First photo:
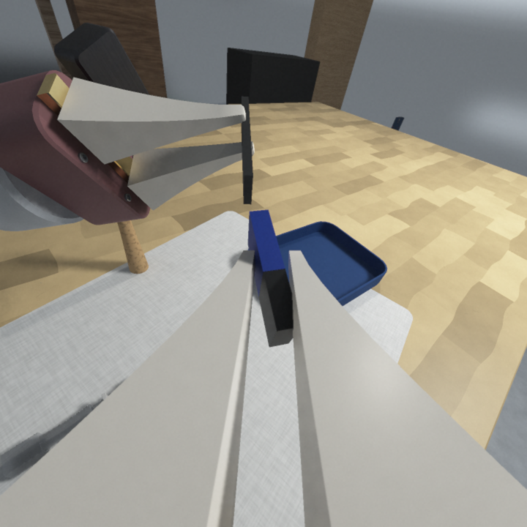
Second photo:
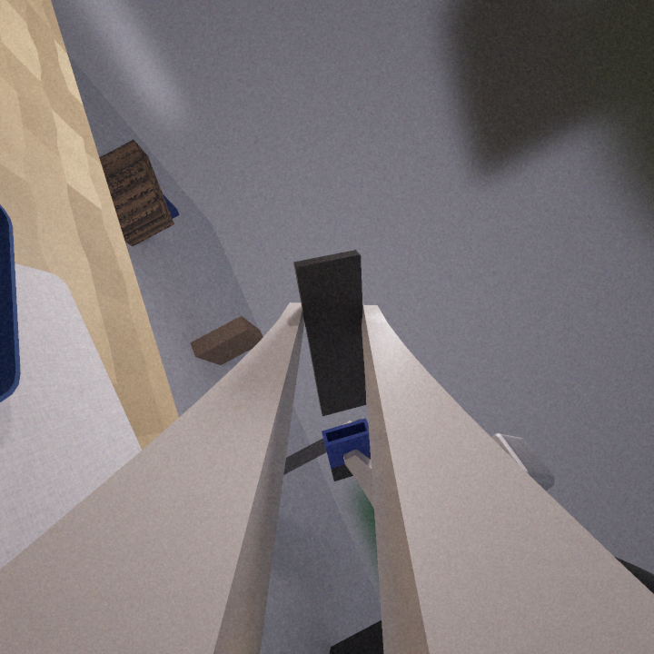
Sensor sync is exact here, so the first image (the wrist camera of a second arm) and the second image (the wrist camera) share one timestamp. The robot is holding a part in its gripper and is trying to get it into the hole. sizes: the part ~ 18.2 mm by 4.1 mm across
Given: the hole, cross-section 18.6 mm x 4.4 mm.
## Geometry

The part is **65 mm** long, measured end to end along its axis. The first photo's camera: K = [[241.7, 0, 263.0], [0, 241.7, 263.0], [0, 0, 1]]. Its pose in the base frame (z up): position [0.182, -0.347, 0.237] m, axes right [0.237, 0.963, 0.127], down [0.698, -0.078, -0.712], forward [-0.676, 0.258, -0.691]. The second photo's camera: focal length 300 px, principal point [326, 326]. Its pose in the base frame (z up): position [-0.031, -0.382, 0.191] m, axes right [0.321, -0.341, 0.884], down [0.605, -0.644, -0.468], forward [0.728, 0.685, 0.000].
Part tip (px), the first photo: [248, 191]
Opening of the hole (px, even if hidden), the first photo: [257, 228]
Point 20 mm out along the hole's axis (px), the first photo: [249, 195]
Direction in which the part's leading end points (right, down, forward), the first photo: [0.06, 0.87, -0.48]
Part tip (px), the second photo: [343, 407]
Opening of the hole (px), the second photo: [346, 431]
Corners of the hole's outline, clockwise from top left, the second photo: [325, 433], [363, 422], [367, 430], [327, 442]
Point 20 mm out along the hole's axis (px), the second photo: [343, 410]
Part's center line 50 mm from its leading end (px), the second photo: [331, 303]
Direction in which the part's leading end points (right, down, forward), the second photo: [0.10, 0.79, 0.60]
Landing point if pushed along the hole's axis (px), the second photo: [346, 432]
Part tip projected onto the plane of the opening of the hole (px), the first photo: [256, 228]
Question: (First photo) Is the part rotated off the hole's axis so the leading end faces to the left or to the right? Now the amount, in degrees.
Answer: Left, 8°
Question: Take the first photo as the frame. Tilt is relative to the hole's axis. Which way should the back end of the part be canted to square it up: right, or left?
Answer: It should be canted left.
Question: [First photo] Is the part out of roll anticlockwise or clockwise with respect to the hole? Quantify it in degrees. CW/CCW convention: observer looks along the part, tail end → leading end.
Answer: 0°
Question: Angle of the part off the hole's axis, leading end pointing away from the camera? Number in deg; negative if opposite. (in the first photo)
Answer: 0
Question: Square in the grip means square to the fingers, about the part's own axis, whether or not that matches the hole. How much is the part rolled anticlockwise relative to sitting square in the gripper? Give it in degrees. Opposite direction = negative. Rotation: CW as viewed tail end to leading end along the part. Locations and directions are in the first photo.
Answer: 16
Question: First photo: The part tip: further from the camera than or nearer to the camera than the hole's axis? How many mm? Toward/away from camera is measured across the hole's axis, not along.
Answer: 0 mm
